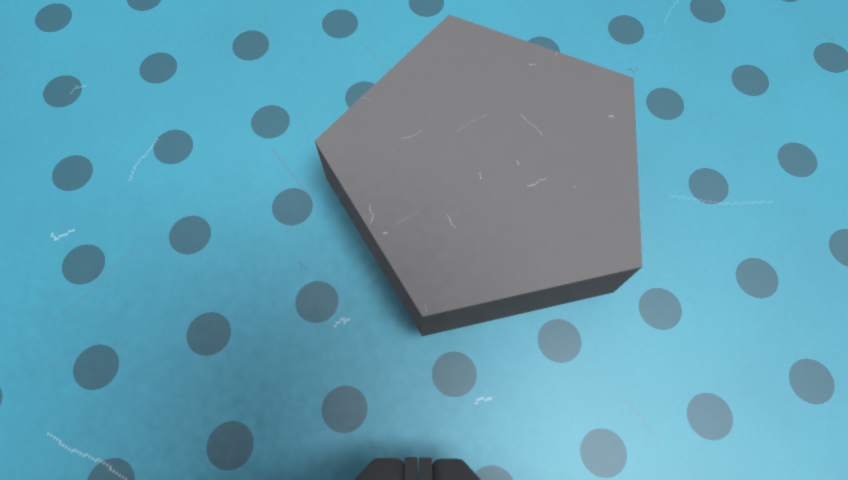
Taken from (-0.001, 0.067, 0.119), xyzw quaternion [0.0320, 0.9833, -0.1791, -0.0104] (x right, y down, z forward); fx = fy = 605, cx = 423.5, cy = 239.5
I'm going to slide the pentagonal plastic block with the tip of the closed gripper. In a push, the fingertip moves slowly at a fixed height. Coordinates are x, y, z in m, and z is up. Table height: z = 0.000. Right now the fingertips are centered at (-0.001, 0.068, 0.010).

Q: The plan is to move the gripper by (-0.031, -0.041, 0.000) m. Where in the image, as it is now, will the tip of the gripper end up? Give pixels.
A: (564, 238)

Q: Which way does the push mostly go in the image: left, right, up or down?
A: up

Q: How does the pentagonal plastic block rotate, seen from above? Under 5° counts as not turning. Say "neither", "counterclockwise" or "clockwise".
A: counterclockwise
